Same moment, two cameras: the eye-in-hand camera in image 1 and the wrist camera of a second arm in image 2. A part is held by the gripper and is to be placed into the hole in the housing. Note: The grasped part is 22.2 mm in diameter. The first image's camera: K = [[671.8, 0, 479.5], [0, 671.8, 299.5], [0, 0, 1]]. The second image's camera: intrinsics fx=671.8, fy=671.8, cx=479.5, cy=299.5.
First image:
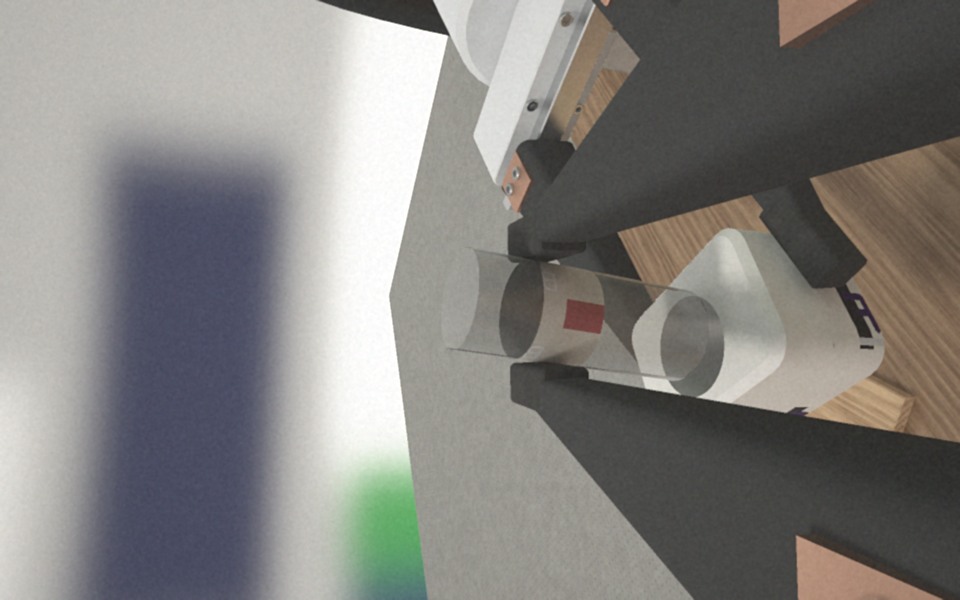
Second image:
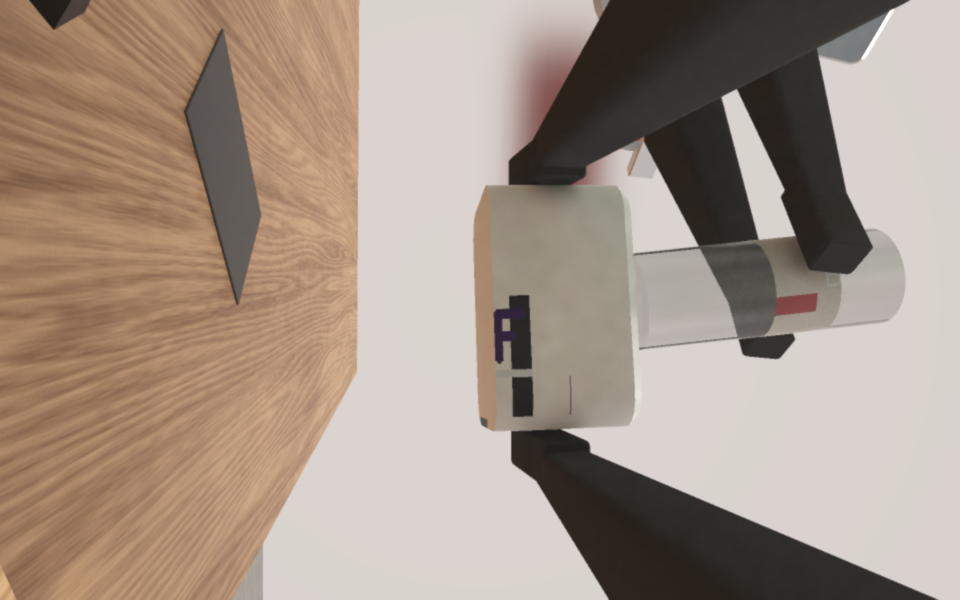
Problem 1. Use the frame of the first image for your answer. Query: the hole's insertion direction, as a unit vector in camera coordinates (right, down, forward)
[0.94, 0.06, 0.33]
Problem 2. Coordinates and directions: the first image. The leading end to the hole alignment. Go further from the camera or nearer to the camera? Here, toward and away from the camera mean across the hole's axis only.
Further
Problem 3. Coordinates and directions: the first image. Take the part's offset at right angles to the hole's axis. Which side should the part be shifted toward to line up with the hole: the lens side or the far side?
the far side
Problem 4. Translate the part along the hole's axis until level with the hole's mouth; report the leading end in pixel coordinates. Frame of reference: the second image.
(611, 302)
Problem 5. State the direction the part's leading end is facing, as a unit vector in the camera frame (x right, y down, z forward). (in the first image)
[0.92, 0.15, 0.36]
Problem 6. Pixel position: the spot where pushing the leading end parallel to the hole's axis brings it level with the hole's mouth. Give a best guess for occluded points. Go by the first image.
(695, 336)
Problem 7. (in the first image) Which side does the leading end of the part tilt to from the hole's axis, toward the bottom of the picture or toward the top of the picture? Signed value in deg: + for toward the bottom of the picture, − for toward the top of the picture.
5
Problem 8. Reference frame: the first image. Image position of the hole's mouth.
(690, 346)
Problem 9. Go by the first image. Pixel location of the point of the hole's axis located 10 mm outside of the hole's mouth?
(655, 344)
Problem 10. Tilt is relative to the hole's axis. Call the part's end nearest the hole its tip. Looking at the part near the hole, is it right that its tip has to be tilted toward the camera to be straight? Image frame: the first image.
Yes
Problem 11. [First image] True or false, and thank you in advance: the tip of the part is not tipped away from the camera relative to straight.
False
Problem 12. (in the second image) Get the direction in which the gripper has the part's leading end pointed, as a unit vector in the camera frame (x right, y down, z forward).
[-0.99, 0.11, -0.05]
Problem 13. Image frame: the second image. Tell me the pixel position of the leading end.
(629, 302)
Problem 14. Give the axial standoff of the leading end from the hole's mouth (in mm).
4.2
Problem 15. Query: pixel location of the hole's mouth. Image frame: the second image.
(610, 315)
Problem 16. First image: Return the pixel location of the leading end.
(680, 335)
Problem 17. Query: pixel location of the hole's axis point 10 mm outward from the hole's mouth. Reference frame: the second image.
(652, 314)
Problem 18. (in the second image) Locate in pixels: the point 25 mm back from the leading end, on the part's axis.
(735, 290)
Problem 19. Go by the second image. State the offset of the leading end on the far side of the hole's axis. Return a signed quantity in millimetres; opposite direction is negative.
-0.9
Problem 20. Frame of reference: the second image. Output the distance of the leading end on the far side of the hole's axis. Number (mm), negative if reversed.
-0.9
